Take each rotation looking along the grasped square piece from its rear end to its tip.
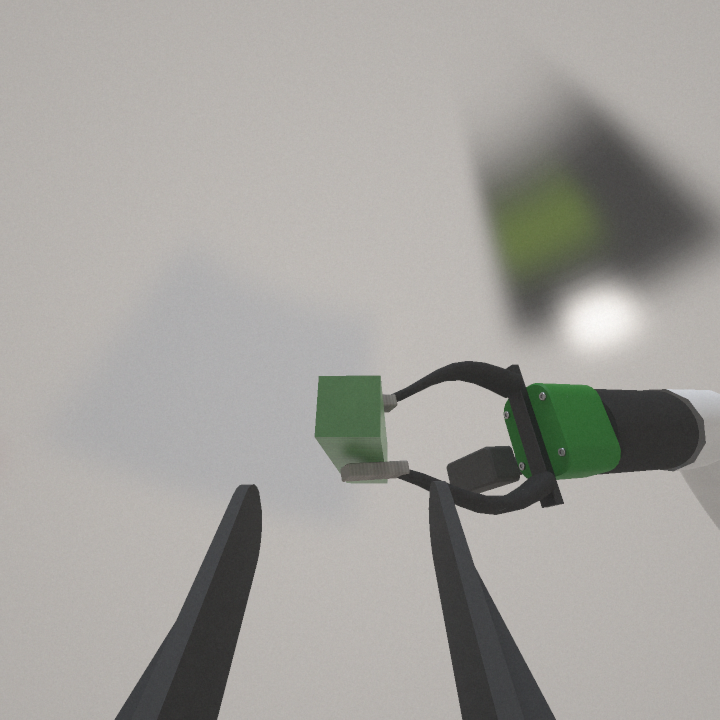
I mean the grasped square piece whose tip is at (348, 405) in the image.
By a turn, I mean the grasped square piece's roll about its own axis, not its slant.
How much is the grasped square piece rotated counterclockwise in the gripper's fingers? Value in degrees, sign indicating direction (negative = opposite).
9

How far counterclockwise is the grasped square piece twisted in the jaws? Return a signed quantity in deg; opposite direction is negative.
9
